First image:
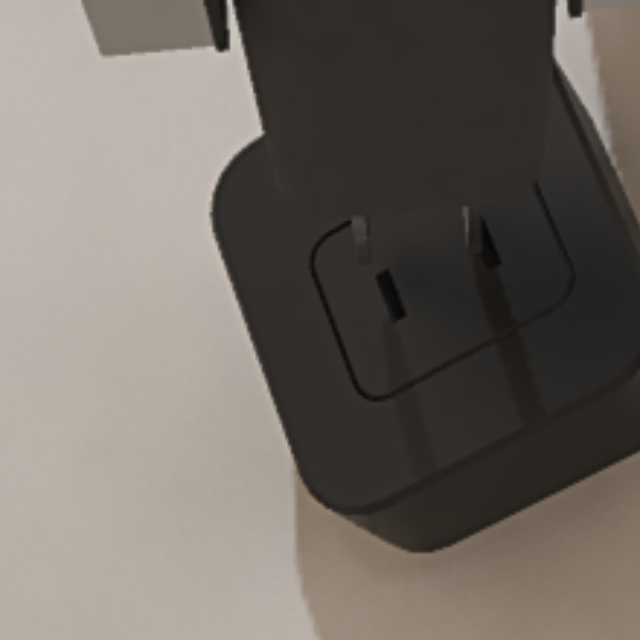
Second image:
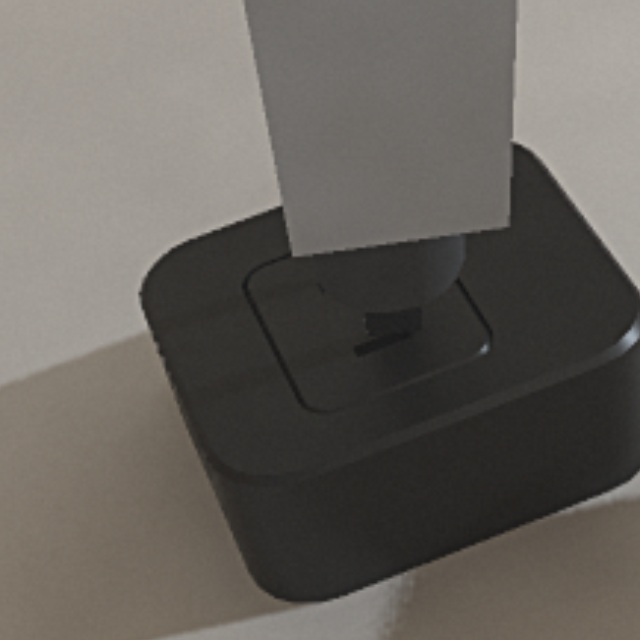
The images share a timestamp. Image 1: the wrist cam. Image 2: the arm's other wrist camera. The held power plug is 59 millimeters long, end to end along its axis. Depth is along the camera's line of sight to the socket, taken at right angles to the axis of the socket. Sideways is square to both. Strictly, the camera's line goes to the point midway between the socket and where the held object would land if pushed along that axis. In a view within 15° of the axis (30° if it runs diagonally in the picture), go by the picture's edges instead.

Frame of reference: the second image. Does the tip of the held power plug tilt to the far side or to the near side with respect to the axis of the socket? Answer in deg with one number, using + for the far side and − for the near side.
21
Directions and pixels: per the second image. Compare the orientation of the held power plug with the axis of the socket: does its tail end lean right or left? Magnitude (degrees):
Right, 3 deg
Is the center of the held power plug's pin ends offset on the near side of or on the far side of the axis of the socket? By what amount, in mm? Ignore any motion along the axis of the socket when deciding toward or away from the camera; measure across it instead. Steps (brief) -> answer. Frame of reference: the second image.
The second image: tip at (386, 280), socket at (363, 309)
The first image: tip at (418, 236), socket at (437, 269)
Let g be the gap along the axis, d the offset away from the second image's camera, and s the offset to the right in the second image
s ≈ 3.3 mm
In the second image it looks 2.6 mm out along the axis: 0.78 g + 0.63 d - 0.01 s = 2.6
In the first image it looks 1.1 mm across the axis (right is positive): -0.85 d + 0.52 s = 1.1
Solving: g = 2.8 mm, d = 0.7 mm
So: Far side, 0.7 mm
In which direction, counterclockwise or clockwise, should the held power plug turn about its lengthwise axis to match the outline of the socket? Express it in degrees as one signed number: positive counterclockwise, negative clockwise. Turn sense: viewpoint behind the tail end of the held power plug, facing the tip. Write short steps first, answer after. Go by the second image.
Across its tip, its midline runs from (359, 284) to (413, 276)
Matched to the socket, that would run from (361, 290) to (411, 270)
So it's rolled about 15° clockwise
So: 15
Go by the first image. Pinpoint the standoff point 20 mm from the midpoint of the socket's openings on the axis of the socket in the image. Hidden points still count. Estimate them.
(366, 197)
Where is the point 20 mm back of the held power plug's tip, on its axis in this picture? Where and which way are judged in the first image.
(408, 132)
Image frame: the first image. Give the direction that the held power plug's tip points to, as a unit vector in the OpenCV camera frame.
[0.03, 0.26, 0.96]
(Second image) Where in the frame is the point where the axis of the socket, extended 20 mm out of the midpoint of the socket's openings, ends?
(329, 162)
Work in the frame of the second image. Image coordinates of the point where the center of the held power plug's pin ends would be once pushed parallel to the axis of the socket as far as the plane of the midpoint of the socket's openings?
(390, 298)
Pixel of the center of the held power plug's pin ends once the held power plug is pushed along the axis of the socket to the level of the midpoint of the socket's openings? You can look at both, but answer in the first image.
(426, 246)
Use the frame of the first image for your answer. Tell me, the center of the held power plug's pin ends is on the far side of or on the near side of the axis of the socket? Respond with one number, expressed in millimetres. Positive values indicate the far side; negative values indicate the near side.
3.3
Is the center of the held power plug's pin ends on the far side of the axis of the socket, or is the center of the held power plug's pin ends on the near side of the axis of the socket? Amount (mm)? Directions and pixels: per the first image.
Far side, 3.3 mm
